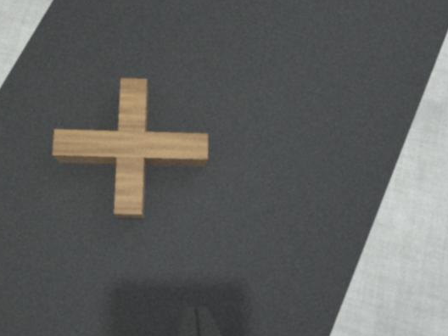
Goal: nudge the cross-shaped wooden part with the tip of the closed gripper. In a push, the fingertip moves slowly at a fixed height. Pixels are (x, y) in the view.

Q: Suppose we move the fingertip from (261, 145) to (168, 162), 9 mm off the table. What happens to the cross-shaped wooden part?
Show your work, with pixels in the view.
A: In the view, it goes mostly left.
The center of mass is at (132, 148).
The push's line passes below the center of mass.
Pushing left, below the center of mass, turns it clockwise.
Answer: It slides, and turns clockwise by about 15° (seen from above).
